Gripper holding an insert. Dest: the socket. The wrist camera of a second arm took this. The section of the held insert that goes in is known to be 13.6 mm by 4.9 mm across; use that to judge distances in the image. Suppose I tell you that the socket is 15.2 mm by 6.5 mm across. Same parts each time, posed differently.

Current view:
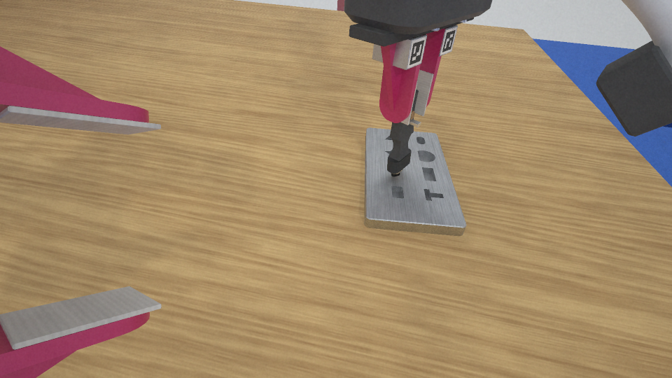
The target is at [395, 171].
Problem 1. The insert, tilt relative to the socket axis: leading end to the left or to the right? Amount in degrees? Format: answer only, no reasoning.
5° right
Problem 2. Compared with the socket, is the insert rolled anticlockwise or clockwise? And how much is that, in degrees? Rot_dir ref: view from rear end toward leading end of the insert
38° clockwise
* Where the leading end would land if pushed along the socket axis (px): [397, 171]
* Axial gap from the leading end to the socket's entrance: 0.0009 m

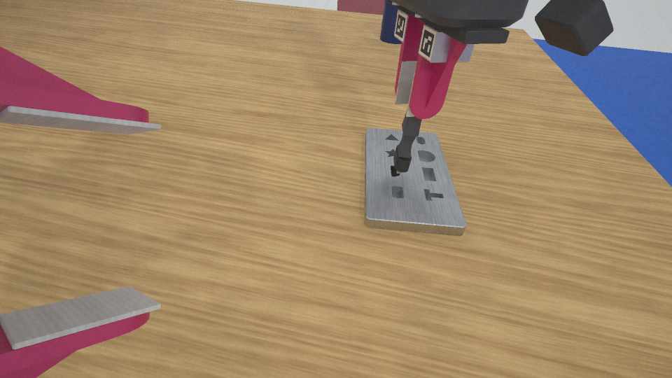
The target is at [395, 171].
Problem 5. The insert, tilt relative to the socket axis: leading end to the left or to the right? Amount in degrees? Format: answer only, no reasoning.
3° left
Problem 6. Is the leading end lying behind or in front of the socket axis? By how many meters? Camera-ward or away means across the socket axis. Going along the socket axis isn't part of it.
0.0057 m in front
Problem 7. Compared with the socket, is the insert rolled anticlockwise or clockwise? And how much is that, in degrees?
1° clockwise
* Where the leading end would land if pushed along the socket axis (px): [397, 175]
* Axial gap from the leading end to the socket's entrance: 0.0061 m

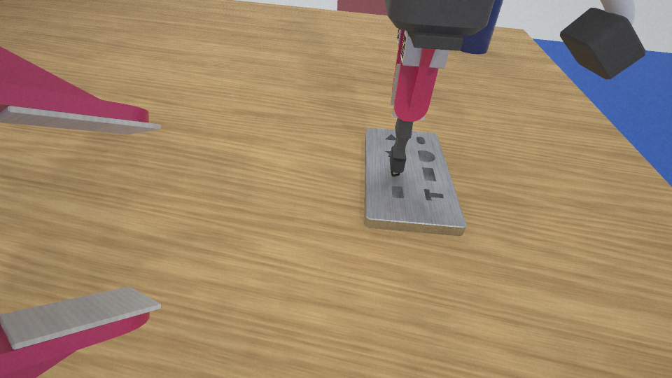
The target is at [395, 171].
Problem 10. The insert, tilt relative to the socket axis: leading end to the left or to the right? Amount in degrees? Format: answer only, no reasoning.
0°
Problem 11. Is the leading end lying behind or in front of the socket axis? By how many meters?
0.0001 m behind
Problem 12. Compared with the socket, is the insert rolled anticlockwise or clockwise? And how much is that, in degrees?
0°
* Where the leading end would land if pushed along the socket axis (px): [395, 171]
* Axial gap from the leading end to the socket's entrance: 0.0012 m

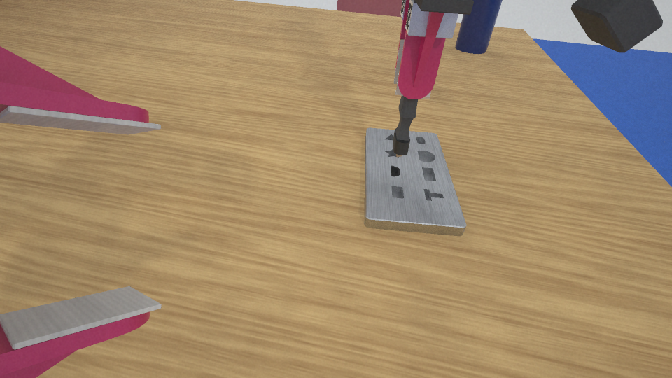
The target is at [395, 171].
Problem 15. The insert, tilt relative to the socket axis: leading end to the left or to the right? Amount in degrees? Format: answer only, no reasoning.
0°
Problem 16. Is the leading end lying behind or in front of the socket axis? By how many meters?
0.0000 m
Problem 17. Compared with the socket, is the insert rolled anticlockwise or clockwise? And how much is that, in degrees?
0°
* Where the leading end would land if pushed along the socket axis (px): [395, 171]
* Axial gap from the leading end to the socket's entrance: 0.0178 m

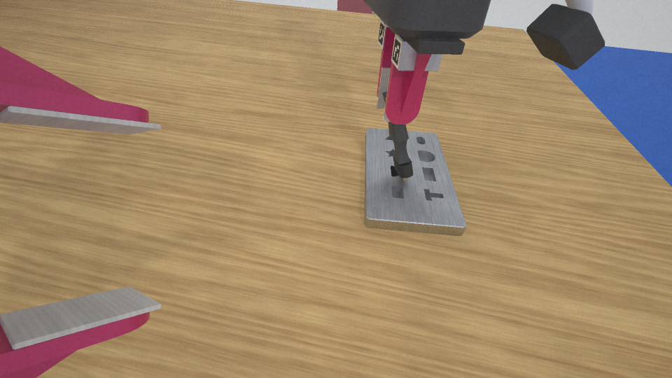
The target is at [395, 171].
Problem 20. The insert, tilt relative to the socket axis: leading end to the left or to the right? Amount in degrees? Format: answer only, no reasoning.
18° right
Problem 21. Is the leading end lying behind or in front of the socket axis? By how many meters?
0.0080 m in front
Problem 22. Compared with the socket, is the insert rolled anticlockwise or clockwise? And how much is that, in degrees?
11° anticlockwise
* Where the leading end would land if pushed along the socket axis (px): [404, 178]
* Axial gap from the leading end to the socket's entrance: 0.0018 m

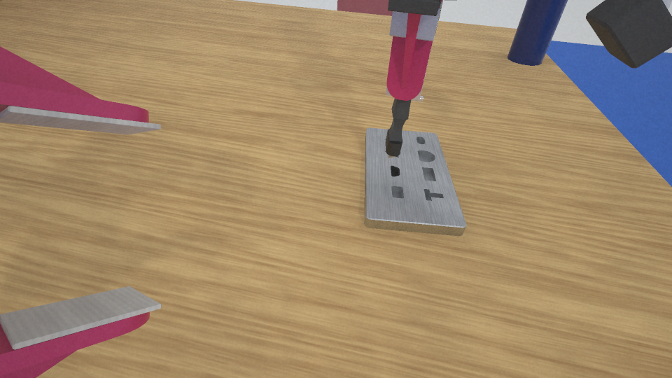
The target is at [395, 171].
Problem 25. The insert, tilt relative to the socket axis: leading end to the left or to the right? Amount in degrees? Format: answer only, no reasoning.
2° left
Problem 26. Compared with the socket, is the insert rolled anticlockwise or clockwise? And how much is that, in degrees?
0°
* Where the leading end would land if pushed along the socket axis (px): [388, 170]
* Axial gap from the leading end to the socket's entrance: 0.0165 m
